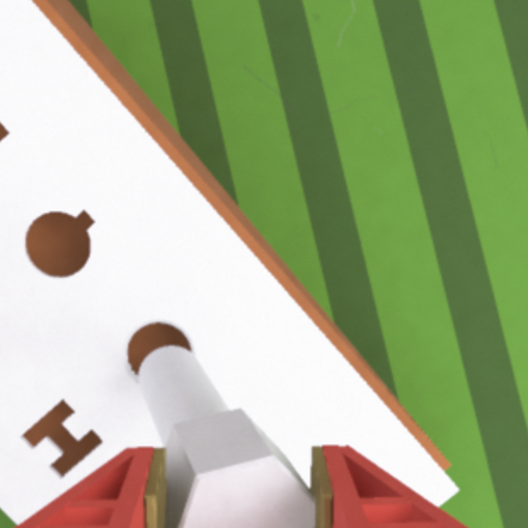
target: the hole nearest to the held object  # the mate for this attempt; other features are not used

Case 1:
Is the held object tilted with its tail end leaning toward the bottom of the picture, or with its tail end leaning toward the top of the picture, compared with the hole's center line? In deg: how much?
down, 1 degree
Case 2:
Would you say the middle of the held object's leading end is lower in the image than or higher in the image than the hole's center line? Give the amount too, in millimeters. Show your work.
Tip at (170, 377), hole at (158, 355)
Gap along the axis ≈ 11.9 mm
Pushed straight in, it lands at (173, 363)
Its miss has a component of 8.8 px toward the bottom of the picture
Scale that way ≈ 4.55 px/mm
Offset = 8.8 / 4.55 = 1.9 mm
Answer: lower, 1.9 mm
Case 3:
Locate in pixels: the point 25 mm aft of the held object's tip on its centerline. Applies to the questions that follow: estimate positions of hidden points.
(188, 412)
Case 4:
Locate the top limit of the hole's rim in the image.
(158, 323)
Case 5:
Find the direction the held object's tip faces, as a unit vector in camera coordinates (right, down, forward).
[-0.19, -0.27, 0.94]
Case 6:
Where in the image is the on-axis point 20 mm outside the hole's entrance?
(152, 378)
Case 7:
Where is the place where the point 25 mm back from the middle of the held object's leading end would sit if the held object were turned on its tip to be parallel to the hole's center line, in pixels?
(162, 411)
